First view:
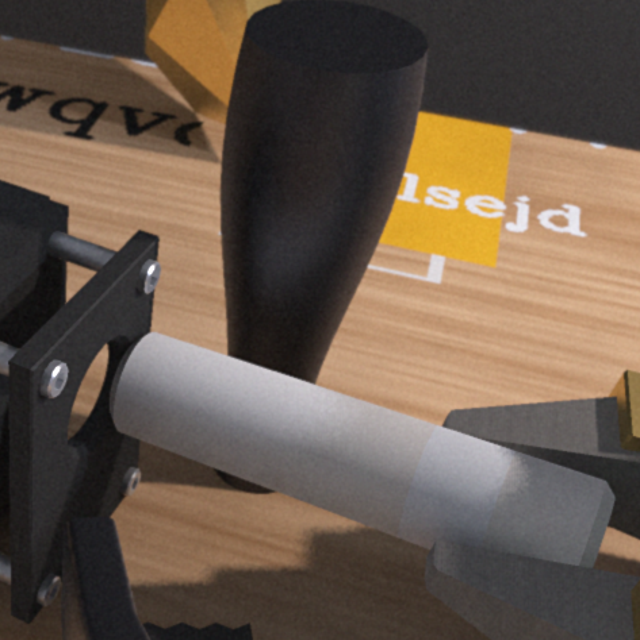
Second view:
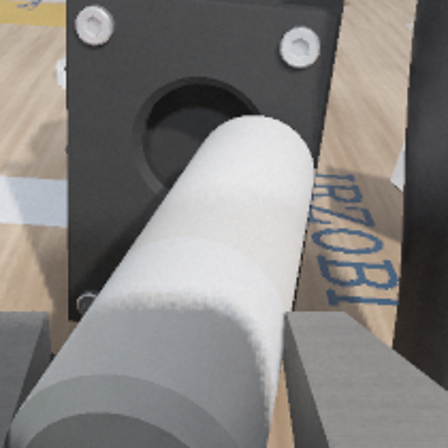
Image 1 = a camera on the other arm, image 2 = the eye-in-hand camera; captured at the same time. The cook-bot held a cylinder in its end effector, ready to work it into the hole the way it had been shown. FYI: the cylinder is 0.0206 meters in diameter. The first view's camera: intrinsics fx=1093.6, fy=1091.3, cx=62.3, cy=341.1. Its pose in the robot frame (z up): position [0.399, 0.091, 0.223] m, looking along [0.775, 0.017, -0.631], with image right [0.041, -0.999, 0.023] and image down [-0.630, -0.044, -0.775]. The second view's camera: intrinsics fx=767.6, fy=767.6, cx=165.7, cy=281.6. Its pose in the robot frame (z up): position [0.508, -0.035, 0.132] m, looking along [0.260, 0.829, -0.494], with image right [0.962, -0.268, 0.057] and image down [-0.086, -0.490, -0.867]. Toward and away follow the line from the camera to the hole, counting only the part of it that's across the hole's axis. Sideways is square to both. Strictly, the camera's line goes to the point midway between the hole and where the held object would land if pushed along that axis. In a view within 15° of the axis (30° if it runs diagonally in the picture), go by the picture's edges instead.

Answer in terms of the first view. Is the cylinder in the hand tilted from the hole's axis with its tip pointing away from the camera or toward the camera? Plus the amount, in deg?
Away, 3°
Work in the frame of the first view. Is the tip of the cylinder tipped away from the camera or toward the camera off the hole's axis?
Away
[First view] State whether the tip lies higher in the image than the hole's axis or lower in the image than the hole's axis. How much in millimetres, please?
Higher, 5.2 mm
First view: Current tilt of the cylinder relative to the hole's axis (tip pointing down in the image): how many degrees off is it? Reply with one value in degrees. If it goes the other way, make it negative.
2
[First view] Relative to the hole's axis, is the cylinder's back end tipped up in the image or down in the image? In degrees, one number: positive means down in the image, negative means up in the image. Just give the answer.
-2
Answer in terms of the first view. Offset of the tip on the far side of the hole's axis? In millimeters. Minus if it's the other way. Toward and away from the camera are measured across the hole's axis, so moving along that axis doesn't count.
9.3
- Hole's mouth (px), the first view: [101, 397]
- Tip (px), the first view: [130, 379]
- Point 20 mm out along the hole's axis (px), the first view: [198, 436]
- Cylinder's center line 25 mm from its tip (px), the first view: [249, 421]
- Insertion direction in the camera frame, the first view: [-0.86, -0.34, 0.38]
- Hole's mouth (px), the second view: [199, 147]
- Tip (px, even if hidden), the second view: [255, 171]
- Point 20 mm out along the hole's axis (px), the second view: [175, 189]
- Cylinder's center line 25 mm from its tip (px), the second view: [234, 222]
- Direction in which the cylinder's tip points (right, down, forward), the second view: [0.22, -0.42, 0.88]
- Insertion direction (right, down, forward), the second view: [0.22, -0.47, 0.85]
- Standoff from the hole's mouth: 0.9 mm
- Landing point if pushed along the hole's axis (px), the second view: [255, 169]
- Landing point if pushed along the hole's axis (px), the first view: [126, 377]
